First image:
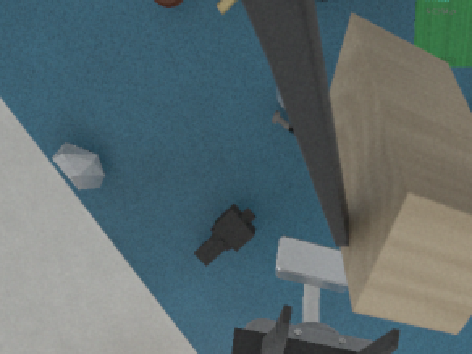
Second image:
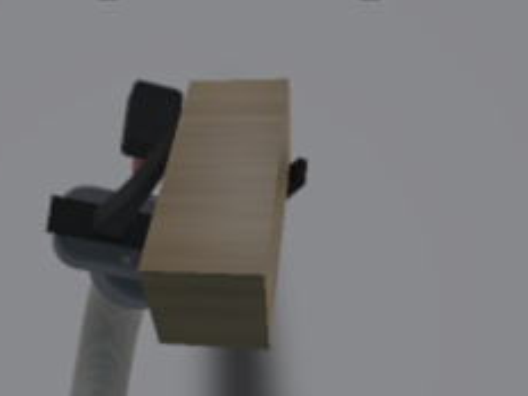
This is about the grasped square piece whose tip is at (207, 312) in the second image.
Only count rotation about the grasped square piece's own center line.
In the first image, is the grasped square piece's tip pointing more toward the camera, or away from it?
away

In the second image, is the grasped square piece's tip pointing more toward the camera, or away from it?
toward

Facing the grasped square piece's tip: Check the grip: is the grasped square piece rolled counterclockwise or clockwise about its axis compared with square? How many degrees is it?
25° counterclockwise

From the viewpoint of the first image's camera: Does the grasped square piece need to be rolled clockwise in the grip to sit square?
no
